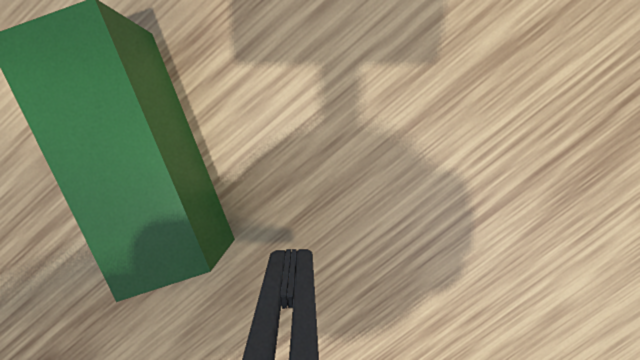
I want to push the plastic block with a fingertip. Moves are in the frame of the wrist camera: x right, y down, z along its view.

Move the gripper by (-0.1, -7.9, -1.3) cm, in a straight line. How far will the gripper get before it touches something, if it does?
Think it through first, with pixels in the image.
Path of the gripper's tip: (291, 254) to (284, 18)
Height above the table: 1.0 cm to 1.0 cm
Nothing is in the way.
Answer: All the way
